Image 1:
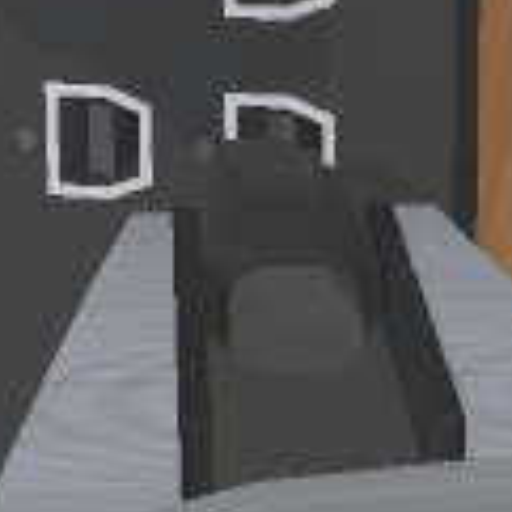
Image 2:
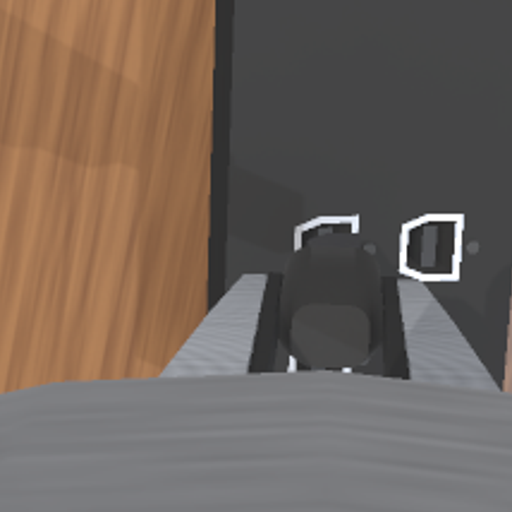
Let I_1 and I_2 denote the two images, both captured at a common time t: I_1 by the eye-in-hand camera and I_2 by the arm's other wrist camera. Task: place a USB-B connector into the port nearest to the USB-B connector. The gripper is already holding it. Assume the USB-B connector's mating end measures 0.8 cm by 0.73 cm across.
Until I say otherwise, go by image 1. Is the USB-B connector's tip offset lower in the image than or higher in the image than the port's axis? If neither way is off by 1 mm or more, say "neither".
neither

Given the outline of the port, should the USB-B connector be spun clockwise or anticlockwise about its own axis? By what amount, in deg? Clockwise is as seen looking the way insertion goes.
1.0 degrees clockwise

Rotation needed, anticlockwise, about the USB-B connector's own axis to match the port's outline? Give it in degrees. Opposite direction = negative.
-1.0

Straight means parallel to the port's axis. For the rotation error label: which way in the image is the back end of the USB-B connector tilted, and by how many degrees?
Right, 16.1°

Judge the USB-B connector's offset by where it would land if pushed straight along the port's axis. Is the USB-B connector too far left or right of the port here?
right
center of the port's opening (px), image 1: x=280, y=153
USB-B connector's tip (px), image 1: x=271, y=183
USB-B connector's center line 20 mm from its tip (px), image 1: x=285, y=261
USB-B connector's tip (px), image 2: x=332, y=259
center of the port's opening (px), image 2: x=325, y=250
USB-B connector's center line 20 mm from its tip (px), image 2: x=331, y=303
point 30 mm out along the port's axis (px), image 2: x=389, y=315
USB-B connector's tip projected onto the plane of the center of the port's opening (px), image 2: x=320, y=246
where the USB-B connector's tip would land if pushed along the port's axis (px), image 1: x=290, y=160
